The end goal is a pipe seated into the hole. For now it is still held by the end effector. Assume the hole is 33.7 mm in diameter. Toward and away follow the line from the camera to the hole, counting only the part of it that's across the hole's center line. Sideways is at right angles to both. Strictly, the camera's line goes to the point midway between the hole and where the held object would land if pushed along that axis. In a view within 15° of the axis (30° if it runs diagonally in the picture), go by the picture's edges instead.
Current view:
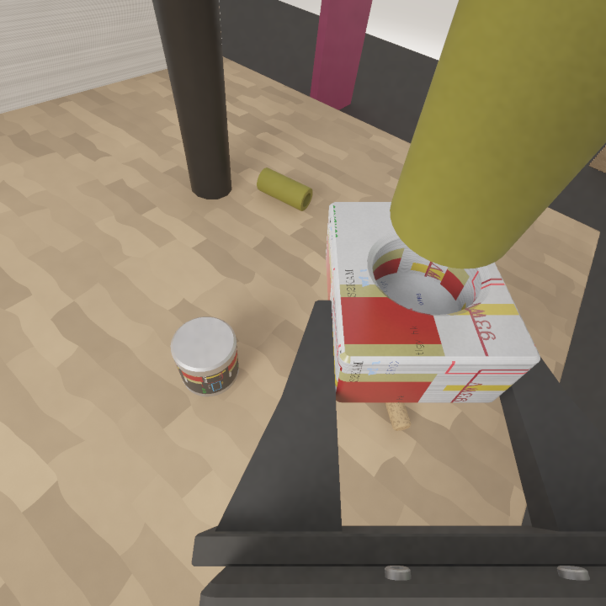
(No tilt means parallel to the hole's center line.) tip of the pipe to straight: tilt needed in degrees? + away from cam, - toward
-8°
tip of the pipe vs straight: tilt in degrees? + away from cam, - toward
+8°
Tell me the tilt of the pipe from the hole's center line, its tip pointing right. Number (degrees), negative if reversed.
-6
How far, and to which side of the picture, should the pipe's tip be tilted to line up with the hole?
6° to the right
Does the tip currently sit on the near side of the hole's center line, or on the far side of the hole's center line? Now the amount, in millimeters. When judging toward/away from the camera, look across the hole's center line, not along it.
far side, 2.0 mm
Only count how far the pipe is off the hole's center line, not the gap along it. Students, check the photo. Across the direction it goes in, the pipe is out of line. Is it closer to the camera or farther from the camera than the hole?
Farther
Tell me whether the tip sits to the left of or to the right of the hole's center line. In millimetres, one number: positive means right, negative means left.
0.7
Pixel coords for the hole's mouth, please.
(427, 267)
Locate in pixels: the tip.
(450, 218)
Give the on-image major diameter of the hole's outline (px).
112 px
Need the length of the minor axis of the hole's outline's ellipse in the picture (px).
75 px
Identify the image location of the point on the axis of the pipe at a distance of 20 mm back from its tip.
(487, 154)
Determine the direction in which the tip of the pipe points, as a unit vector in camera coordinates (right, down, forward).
[-0.02, 0.47, 0.88]
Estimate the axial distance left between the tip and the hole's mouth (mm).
17.6 mm
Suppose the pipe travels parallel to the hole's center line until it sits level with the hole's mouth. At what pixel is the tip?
(431, 264)
